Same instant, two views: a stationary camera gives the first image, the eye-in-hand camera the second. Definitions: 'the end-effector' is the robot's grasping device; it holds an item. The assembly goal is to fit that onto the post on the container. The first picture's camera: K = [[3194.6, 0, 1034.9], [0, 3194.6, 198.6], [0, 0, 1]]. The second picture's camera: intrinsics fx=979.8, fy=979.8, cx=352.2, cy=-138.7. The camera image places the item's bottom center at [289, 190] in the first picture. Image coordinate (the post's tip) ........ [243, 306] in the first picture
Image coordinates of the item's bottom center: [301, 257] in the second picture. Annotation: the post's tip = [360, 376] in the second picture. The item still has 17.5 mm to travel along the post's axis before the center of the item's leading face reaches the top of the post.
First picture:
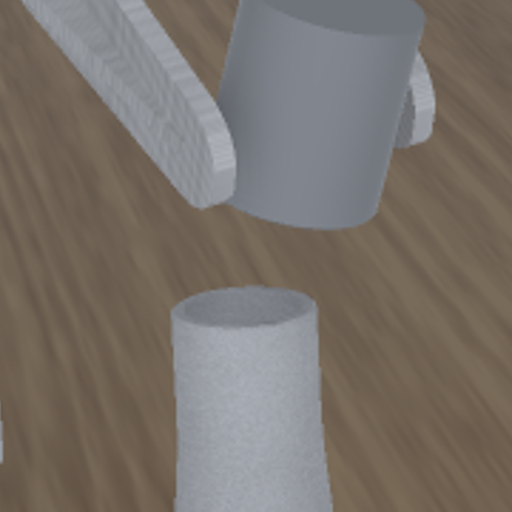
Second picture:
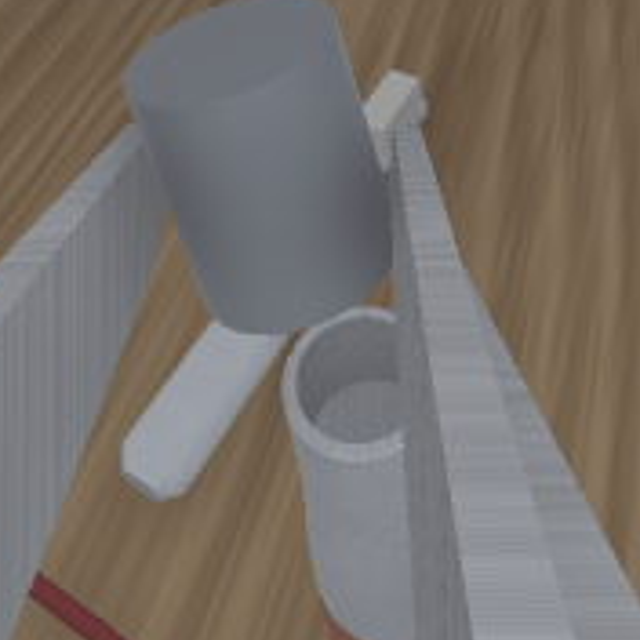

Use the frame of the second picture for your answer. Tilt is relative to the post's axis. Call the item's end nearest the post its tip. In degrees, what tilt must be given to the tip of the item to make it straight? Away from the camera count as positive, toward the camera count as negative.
+15.5°
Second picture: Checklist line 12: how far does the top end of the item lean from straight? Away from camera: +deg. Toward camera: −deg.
15.5°
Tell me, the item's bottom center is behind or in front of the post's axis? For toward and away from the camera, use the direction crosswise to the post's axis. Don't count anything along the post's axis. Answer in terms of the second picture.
Behind
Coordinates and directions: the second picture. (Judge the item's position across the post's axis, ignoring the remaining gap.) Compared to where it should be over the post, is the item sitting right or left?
left
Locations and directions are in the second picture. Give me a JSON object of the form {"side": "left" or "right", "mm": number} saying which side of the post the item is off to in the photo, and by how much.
{"side": "left", "mm": 4.4}
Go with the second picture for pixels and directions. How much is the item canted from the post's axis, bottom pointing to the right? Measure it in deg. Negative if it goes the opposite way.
6.3
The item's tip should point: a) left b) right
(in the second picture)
a
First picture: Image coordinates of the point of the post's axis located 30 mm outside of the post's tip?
[233, 104]
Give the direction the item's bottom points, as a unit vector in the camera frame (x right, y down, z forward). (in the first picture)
[-0.30, 0.89, 0.34]
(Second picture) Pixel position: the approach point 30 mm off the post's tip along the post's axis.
[332, 219]
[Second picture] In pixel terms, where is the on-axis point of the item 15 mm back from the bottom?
[266, 154]
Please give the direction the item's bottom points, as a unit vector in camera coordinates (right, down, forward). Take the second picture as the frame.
[0.26, 0.93, 0.27]
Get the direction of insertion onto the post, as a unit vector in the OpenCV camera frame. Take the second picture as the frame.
[0.11, 0.85, 0.51]
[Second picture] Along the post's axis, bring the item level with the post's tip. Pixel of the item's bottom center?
[319, 343]
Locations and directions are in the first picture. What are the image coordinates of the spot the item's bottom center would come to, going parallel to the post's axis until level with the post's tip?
[294, 308]
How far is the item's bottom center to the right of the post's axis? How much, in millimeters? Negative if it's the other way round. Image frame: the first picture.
7.0
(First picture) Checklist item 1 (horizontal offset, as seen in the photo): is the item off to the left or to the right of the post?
Right
